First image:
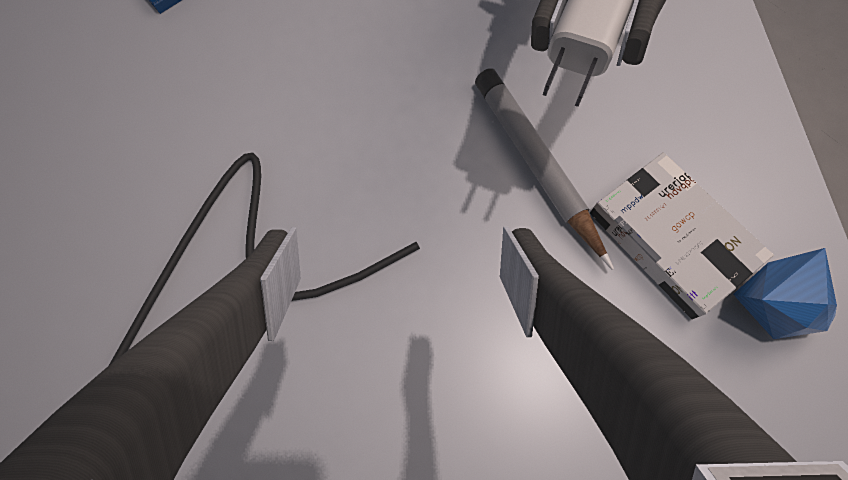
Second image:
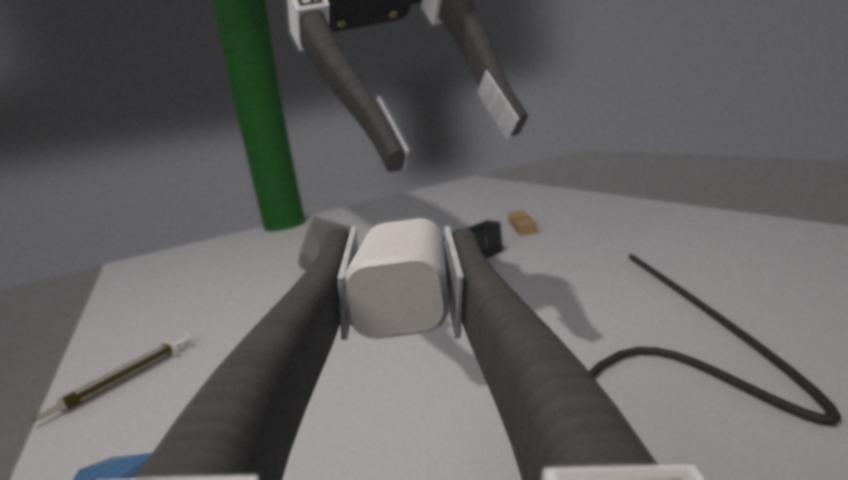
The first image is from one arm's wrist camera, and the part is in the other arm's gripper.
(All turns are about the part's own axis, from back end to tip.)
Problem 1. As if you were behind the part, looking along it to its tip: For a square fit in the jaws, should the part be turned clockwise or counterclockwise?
clockwise
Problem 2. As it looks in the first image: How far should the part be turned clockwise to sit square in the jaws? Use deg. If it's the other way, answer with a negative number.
-8
